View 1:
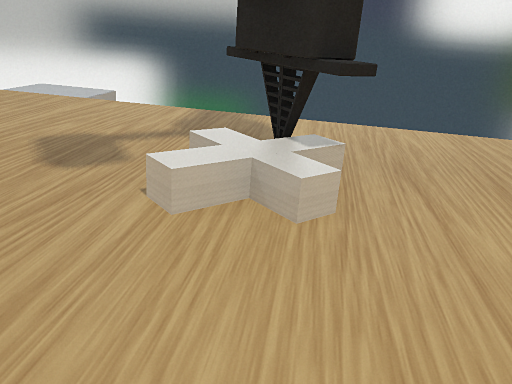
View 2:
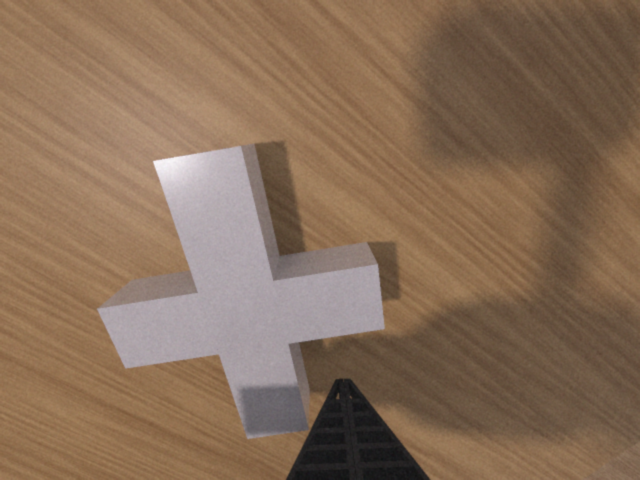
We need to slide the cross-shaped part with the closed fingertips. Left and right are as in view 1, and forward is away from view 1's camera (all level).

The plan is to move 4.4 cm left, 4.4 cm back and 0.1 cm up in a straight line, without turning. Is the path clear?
No
